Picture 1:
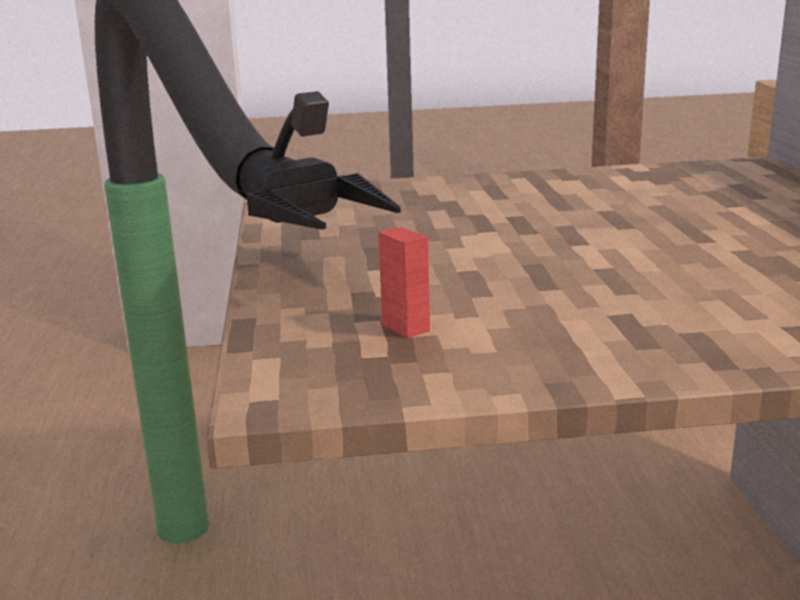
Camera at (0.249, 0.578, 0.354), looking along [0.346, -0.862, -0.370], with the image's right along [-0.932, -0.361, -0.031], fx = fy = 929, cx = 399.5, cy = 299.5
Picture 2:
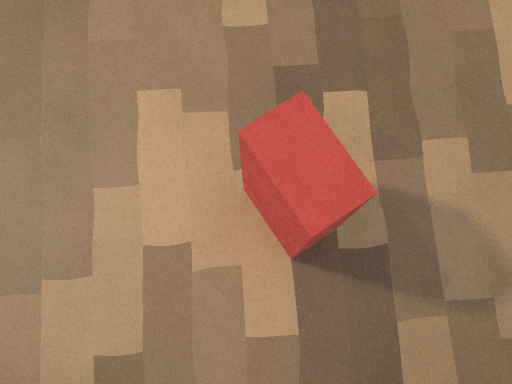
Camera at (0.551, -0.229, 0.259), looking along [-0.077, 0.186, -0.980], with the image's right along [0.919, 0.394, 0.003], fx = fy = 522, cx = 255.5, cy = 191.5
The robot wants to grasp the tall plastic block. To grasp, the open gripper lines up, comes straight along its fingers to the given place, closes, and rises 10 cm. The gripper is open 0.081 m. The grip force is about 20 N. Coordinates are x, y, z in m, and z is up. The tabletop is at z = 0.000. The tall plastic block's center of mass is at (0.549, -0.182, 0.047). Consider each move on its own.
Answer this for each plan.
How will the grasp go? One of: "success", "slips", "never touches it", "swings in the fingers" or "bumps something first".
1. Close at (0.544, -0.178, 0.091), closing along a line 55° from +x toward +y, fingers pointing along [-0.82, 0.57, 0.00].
success
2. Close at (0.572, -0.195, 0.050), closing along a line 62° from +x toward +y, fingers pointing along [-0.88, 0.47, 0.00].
never touches it
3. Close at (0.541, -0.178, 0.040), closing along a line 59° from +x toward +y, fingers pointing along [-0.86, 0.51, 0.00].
success
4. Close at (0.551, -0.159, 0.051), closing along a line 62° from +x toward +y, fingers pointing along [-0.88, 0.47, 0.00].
success
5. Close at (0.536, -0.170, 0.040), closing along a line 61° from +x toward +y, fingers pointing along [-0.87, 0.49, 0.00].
success
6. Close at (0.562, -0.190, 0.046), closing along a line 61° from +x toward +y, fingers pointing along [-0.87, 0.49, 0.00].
success
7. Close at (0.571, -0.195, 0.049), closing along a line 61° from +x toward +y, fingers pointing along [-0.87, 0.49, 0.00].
never touches it
